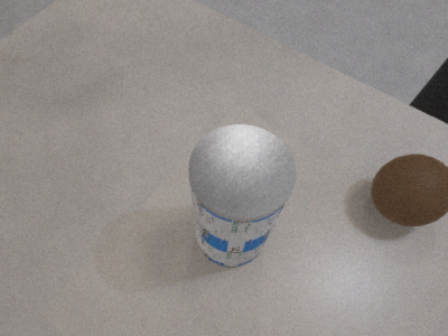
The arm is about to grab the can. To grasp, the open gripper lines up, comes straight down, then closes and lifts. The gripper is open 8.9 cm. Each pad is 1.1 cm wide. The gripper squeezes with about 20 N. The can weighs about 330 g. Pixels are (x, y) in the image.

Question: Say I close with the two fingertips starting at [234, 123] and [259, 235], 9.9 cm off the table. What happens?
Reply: It's held firmly, and lifts cleanly.
